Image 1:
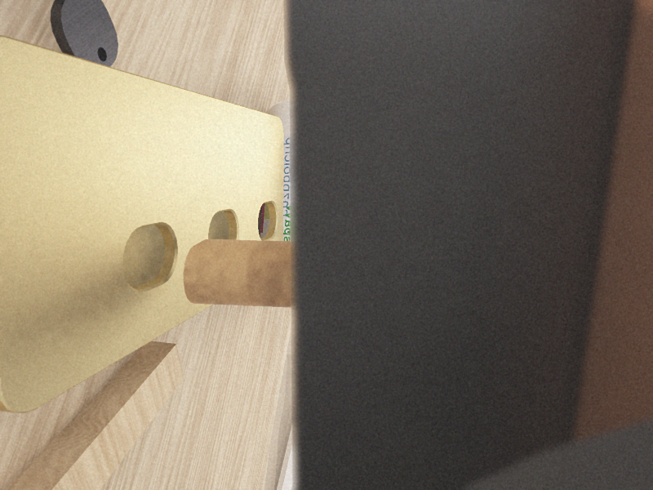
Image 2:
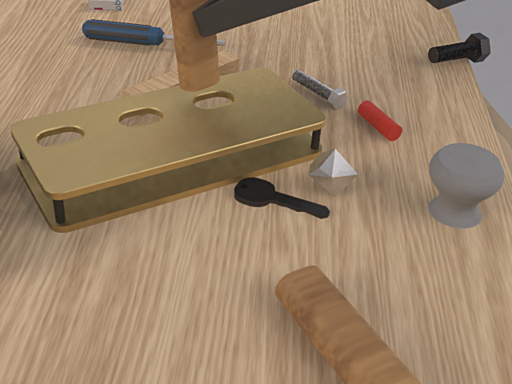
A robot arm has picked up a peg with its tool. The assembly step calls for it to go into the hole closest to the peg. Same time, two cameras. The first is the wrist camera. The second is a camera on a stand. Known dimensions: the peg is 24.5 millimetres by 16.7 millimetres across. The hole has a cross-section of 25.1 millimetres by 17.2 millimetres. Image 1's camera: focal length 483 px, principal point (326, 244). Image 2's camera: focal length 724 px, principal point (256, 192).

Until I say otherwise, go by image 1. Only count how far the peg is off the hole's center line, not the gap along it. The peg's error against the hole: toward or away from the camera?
Away

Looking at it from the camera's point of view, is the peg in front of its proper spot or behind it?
behind

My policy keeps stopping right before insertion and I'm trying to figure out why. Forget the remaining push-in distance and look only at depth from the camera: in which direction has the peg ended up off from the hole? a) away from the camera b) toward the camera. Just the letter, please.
a

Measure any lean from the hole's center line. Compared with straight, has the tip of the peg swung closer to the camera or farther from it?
closer

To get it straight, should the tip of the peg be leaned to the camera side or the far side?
Lean it 6° to the far side.

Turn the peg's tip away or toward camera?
away

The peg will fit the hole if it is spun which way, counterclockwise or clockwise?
clockwise

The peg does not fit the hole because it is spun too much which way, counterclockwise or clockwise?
counterclockwise

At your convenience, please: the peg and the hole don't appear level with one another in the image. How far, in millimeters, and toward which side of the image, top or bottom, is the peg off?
Toward the bottom, 3.1 mm

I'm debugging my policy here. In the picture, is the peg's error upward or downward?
Downward

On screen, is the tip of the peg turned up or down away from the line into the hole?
down
